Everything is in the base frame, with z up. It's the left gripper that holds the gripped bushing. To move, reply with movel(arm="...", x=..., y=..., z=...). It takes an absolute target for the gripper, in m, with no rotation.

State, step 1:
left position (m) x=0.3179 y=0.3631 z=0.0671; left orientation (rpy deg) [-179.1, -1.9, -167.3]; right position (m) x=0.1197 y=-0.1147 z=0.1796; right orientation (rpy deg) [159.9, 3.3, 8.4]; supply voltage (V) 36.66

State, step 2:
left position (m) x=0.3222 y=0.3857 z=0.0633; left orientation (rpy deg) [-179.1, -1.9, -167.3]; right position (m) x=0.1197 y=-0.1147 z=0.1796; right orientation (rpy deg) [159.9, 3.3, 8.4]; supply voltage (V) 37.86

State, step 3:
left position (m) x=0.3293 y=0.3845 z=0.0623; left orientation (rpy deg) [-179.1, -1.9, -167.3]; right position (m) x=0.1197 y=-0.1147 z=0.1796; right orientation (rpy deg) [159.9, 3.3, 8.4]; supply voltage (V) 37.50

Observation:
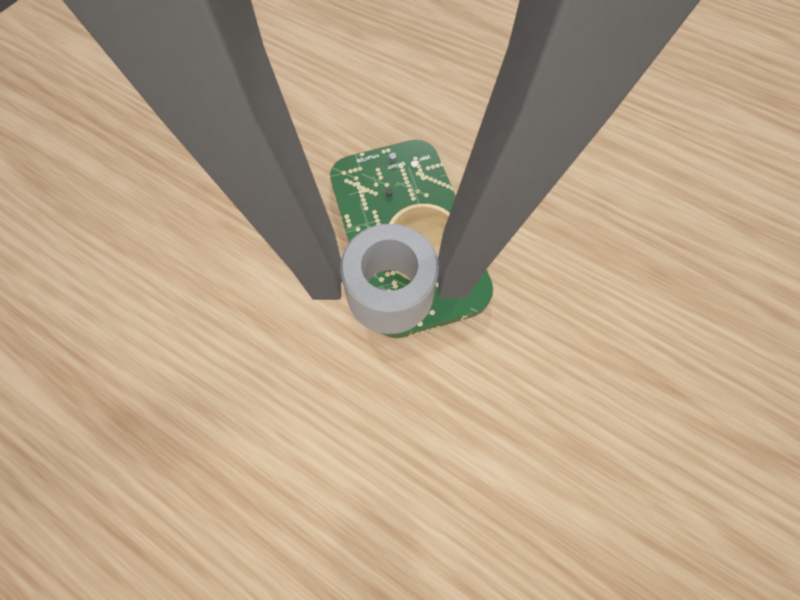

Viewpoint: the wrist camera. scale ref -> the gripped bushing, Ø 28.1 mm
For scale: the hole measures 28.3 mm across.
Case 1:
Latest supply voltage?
37.50 V
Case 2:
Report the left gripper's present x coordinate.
0.3293
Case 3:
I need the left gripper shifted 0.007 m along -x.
movel(arm="left", x=0.3223, y=0.3845, z=0.0623)
